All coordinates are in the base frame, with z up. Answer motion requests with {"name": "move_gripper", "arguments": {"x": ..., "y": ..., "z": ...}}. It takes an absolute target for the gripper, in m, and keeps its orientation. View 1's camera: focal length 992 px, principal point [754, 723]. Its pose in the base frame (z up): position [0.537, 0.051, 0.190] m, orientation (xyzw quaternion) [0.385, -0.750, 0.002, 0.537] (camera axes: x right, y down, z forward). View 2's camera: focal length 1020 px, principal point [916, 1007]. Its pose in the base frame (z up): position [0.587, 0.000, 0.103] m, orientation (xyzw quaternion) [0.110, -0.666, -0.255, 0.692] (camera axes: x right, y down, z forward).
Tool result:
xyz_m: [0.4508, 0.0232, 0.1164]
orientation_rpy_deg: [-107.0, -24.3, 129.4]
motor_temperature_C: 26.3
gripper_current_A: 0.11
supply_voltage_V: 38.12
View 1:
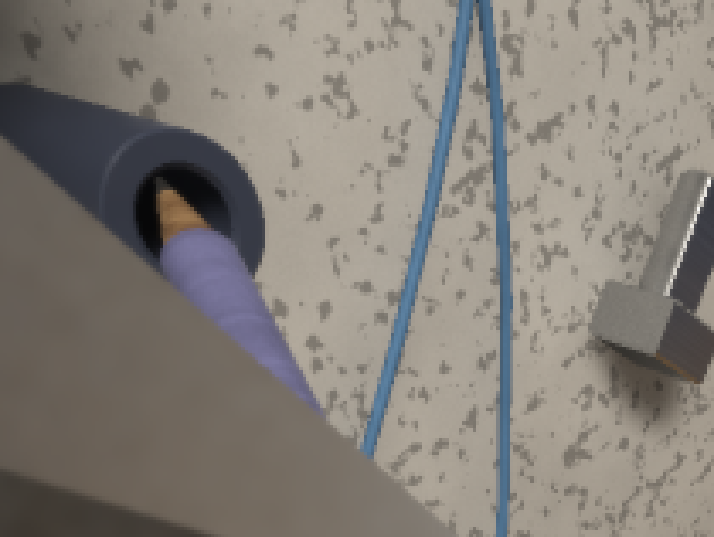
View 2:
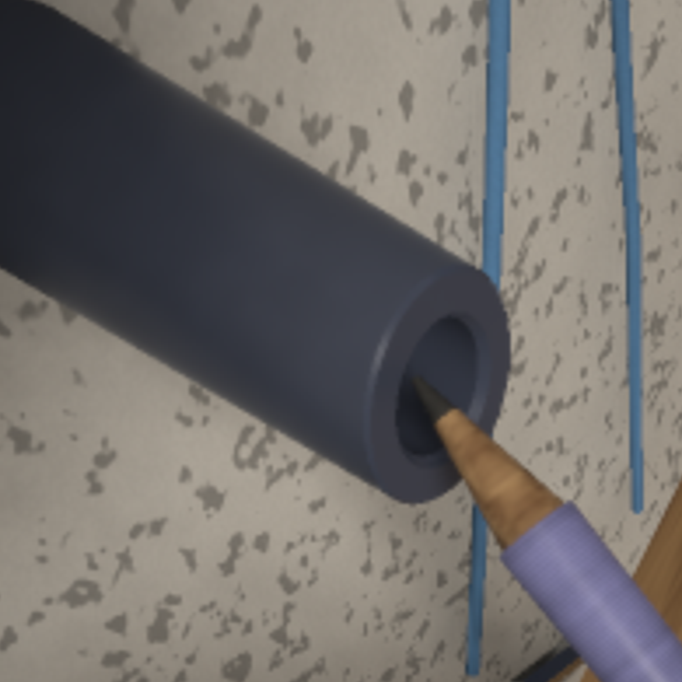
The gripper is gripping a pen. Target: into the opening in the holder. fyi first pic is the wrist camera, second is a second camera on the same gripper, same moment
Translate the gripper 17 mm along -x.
{"name": "move_gripper", "arguments": {"x": 0.4338, "y": 0.0232, "z": 0.1164}}
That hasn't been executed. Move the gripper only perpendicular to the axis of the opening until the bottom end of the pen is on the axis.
{"name": "move_gripper", "arguments": {"x": 0.4446, "y": 0.0225, "z": 0.1164}}
